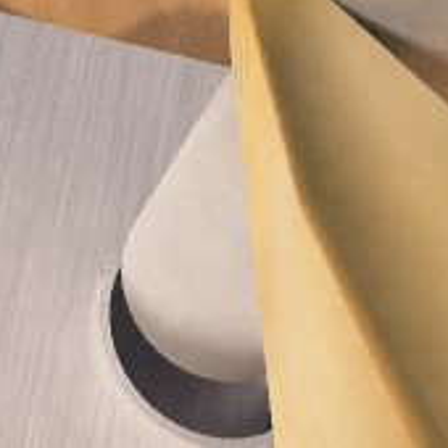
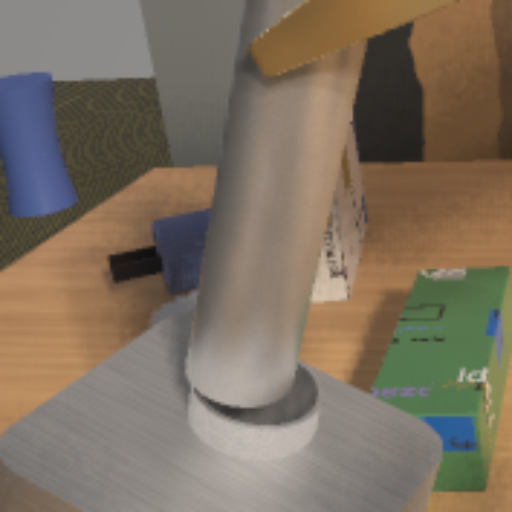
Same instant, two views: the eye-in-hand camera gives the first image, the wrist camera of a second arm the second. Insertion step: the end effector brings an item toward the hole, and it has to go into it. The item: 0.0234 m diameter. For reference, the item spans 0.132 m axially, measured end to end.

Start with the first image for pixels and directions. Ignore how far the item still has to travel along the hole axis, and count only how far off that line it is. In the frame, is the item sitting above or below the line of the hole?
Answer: Above
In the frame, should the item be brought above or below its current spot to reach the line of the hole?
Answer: Below
